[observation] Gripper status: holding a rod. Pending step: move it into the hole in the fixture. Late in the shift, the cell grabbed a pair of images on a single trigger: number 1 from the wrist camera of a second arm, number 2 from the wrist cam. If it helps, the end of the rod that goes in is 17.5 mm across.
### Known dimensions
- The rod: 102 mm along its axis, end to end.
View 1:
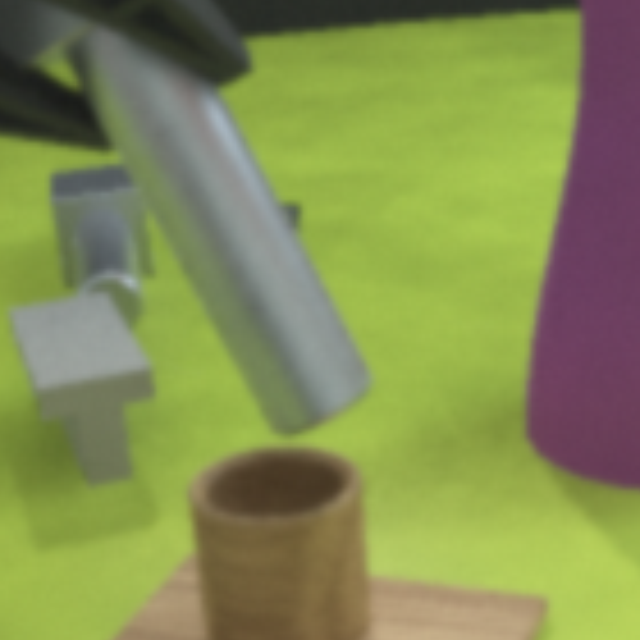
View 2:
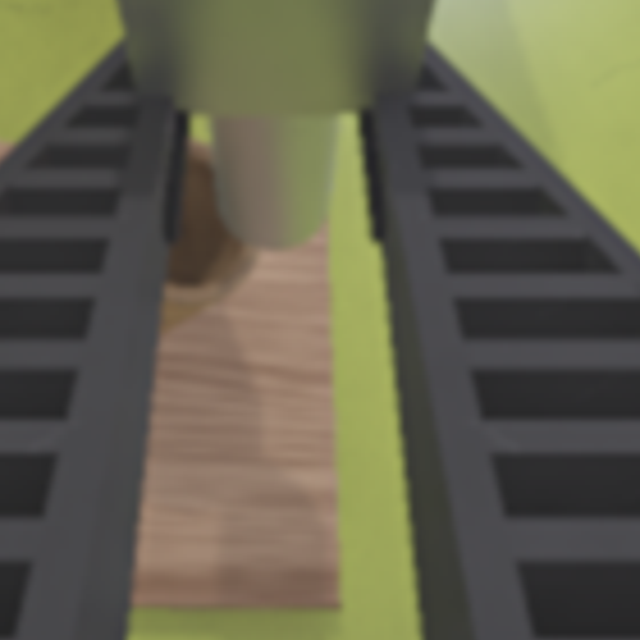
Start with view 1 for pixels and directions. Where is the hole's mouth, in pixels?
(274, 481)
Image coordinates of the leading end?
(325, 411)
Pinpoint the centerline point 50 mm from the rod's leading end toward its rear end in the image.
(166, 118)
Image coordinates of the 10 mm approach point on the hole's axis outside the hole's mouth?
(268, 423)
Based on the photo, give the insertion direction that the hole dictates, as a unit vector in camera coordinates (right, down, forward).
[0.11, 0.90, 0.42]
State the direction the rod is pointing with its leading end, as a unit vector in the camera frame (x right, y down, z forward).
[0.48, 0.86, 0.20]
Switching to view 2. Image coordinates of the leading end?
(274, 198)
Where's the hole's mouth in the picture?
(186, 217)
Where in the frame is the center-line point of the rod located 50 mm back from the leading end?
(274, 61)
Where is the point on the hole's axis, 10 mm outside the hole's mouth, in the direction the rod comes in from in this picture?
(210, 197)
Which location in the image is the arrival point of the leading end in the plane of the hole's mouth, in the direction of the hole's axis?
(241, 221)
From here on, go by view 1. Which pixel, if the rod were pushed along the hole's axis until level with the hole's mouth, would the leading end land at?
(331, 486)
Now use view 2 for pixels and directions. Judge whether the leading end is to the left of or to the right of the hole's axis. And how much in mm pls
right, 9.5 mm
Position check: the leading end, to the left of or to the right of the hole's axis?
right
